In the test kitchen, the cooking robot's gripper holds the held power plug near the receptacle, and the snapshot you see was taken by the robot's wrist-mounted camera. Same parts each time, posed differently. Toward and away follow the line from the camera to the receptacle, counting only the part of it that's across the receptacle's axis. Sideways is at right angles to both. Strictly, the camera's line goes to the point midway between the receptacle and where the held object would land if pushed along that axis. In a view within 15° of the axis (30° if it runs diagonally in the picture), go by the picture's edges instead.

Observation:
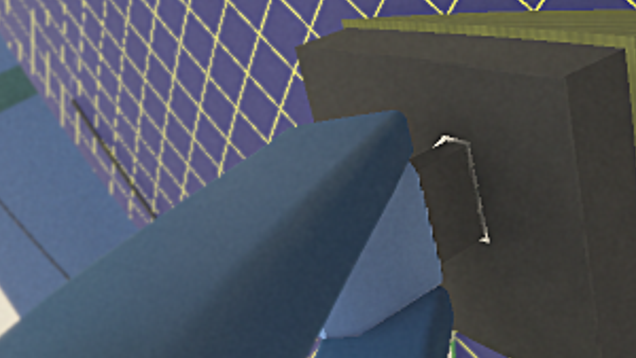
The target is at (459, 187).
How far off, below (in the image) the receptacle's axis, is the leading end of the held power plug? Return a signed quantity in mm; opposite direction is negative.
0.0
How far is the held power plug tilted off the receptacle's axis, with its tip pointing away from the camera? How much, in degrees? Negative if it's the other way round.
0
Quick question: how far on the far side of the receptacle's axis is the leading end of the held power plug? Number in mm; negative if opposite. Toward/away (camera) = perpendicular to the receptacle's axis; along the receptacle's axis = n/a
0.0
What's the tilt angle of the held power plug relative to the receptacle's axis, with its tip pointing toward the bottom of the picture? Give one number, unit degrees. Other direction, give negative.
0
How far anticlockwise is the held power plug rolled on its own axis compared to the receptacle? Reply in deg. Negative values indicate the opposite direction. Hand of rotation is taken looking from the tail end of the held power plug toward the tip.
0
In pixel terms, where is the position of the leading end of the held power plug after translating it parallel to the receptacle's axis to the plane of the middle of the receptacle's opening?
(459, 187)

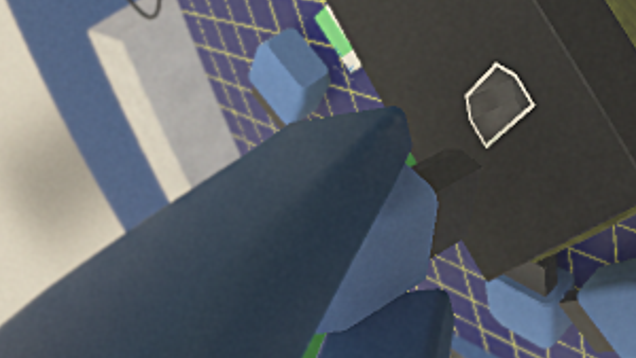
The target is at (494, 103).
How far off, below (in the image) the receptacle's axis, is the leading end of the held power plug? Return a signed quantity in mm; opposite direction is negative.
12.5
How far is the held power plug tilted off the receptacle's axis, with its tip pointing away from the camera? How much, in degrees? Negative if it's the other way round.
3
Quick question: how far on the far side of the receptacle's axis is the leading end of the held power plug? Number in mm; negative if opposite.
2.6
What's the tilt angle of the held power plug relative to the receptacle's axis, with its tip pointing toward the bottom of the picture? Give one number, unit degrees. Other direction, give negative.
-2
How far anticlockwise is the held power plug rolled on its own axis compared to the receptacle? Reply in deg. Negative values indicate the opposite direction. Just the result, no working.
27
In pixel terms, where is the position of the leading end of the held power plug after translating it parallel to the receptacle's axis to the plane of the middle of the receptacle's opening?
(513, 160)

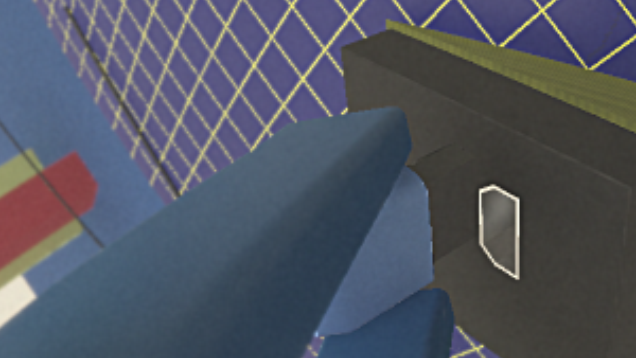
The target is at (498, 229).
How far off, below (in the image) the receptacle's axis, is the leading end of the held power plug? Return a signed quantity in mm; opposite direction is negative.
-11.9
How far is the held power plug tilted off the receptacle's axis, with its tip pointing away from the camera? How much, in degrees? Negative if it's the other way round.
-4
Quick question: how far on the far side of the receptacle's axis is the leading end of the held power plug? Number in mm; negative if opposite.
-11.0
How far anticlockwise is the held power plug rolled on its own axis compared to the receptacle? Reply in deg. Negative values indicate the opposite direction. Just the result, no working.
-4
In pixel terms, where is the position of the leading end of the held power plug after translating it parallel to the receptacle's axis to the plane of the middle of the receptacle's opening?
(495, 166)

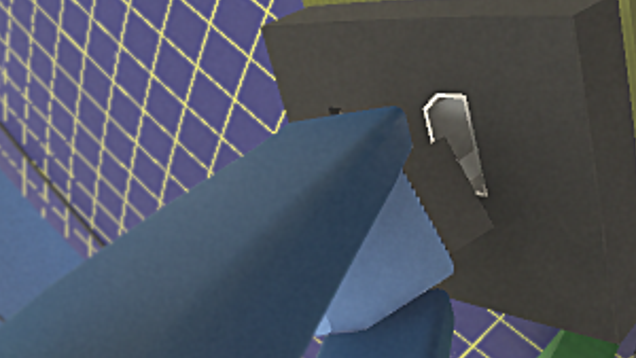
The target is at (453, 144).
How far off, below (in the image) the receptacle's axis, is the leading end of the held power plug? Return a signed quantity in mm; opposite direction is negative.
7.7
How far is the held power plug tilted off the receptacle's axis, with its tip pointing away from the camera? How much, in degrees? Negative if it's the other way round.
-7
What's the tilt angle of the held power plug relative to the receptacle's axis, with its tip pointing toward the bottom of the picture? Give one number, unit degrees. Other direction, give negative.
6
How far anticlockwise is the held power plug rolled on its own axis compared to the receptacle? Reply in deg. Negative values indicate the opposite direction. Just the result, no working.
29
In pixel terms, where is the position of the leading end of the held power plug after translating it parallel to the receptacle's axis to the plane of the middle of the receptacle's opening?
(471, 178)

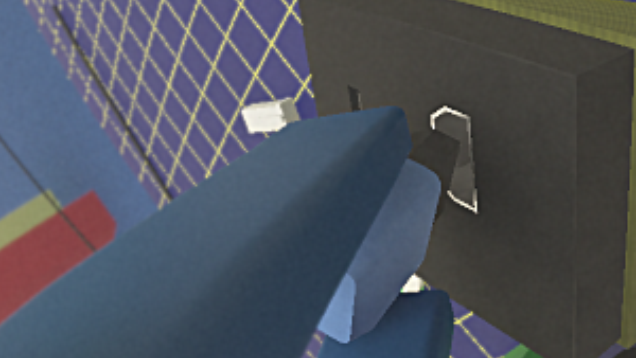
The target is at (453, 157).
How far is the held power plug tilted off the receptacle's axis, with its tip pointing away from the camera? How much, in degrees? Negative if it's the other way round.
13
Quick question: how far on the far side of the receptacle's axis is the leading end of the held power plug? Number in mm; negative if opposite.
2.2
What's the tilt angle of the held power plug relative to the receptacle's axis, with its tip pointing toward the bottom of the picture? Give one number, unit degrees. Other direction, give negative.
-16
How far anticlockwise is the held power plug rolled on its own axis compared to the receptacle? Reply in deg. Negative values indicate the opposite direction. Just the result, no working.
-21
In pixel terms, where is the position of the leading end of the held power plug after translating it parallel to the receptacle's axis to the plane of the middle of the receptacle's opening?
(447, 158)

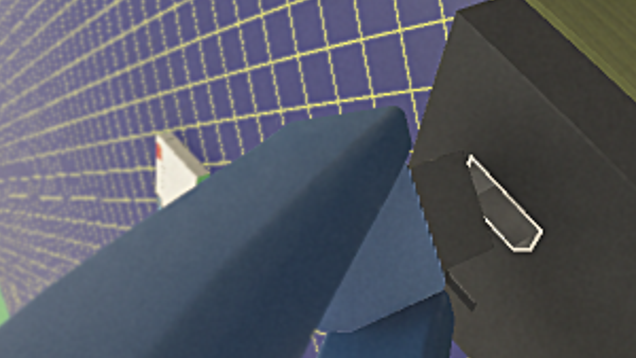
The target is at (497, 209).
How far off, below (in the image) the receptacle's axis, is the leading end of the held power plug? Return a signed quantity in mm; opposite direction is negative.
-4.7
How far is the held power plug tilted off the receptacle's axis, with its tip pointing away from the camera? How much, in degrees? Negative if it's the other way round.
-3
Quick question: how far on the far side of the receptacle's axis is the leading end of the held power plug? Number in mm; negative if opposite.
-2.6
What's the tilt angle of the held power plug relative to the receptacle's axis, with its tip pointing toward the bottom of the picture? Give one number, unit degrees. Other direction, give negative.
7
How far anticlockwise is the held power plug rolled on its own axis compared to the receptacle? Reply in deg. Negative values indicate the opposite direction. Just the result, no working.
-34
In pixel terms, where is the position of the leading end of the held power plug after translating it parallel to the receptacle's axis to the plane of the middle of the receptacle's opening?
(492, 185)

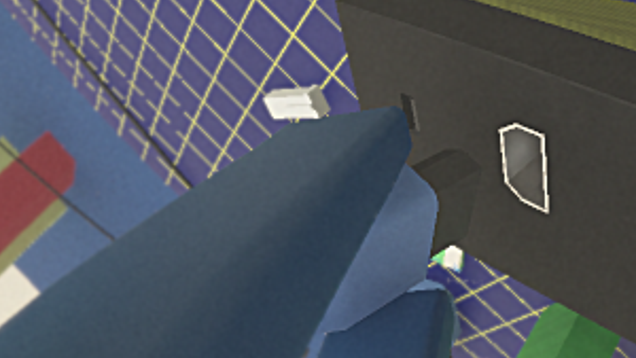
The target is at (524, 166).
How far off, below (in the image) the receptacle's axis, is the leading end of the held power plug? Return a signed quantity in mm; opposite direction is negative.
-5.6
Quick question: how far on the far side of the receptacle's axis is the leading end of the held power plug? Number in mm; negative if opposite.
-3.2
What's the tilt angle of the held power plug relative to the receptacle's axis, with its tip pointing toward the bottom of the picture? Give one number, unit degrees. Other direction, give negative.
10
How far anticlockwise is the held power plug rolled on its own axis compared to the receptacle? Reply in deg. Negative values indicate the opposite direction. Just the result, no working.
-14
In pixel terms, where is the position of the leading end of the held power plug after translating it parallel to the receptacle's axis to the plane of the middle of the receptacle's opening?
(513, 141)

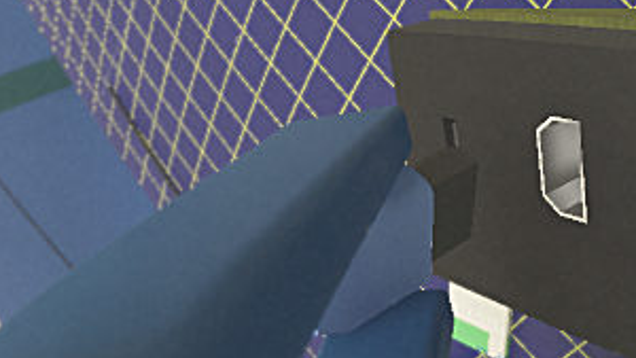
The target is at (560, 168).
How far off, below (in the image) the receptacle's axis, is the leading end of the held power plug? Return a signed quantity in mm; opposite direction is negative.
-5.2
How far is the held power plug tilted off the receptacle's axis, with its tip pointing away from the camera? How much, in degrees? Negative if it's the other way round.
-2
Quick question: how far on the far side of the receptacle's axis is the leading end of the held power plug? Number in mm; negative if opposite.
8.9
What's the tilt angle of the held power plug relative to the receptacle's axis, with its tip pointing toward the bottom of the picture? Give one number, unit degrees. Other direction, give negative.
-4
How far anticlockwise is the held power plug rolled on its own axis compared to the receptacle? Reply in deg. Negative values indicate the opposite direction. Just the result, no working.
-22
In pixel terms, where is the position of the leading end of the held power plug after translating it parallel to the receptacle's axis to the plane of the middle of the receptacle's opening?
(525, 157)
